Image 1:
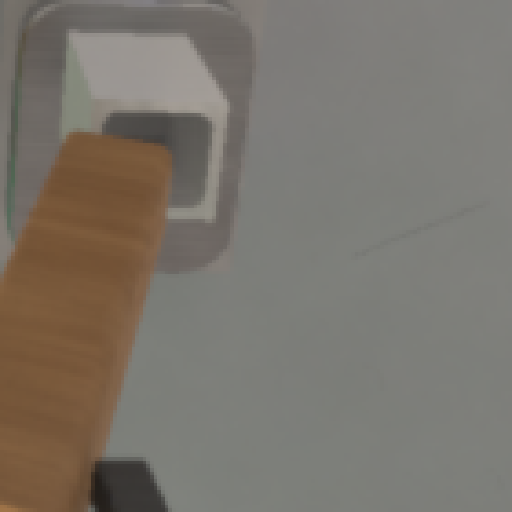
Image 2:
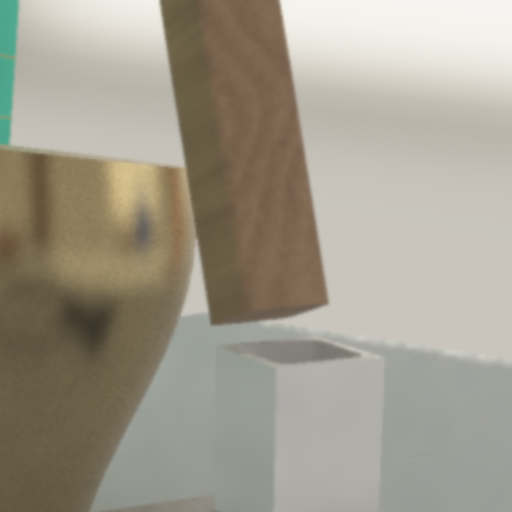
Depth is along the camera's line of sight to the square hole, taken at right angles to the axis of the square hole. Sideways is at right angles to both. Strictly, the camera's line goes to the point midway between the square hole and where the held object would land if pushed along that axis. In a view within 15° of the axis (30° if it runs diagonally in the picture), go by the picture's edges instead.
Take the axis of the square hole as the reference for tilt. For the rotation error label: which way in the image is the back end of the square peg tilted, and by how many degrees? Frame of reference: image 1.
Left, 17°
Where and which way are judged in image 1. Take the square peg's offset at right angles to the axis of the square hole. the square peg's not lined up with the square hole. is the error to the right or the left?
to the left
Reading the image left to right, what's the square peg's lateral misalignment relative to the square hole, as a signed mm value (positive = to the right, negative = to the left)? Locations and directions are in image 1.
-8.2 mm
